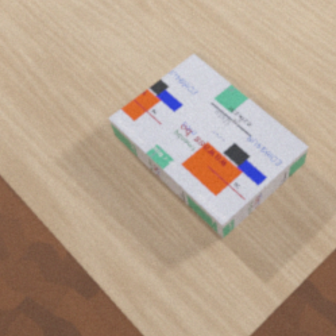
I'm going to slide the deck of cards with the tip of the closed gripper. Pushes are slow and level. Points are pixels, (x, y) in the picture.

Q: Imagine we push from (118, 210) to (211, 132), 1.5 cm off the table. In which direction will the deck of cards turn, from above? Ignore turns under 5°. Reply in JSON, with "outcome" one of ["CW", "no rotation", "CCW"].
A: {"outcome": "no rotation"}
